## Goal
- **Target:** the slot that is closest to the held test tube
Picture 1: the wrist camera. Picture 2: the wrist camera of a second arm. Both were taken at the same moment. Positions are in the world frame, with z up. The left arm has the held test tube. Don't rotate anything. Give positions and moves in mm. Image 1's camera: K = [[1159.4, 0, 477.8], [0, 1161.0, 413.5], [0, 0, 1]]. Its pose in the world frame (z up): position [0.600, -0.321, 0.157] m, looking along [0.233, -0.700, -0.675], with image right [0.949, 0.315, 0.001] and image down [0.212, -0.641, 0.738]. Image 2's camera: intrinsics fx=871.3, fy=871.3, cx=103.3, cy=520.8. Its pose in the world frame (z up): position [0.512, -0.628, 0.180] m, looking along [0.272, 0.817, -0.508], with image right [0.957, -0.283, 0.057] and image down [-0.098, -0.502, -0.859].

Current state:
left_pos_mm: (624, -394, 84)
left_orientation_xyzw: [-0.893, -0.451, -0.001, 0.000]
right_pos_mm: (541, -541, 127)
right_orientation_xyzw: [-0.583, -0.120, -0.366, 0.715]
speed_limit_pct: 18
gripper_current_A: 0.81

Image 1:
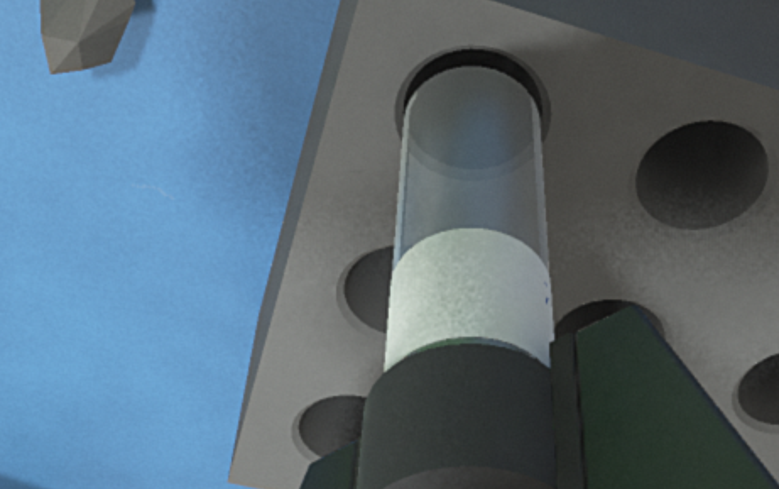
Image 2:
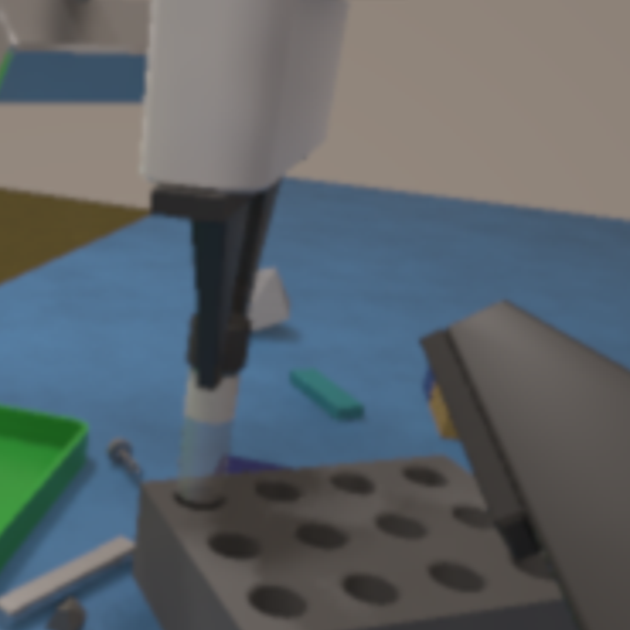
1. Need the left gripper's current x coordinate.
624 mm
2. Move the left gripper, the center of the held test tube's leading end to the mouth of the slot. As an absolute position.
(624, -394, 83)
